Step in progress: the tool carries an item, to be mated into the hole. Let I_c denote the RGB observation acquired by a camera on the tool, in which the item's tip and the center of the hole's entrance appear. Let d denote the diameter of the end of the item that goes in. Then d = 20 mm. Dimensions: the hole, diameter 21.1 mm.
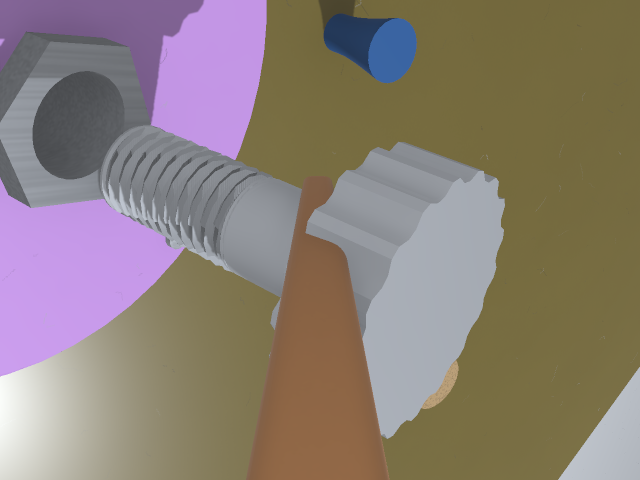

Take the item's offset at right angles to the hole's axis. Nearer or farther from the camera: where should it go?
nearer
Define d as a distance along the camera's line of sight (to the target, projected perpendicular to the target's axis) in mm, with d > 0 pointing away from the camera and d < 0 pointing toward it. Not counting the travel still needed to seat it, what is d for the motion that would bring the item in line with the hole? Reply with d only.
-17.7
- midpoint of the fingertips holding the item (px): (317, 238)
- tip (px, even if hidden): (135, 168)
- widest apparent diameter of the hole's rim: 112 px
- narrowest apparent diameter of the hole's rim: 87 px
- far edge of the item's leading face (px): (162, 180)
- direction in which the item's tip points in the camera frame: [-0.79, -0.37, 0.49]
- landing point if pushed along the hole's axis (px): (134, 168)
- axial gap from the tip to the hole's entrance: 0.1 mm
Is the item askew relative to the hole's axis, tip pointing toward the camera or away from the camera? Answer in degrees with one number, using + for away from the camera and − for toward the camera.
0
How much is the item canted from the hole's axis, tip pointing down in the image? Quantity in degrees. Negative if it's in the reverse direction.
0
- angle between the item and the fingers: 52°
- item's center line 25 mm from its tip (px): (223, 210)
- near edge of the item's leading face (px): (106, 155)
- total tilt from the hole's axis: 0°
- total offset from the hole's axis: 18.0 mm
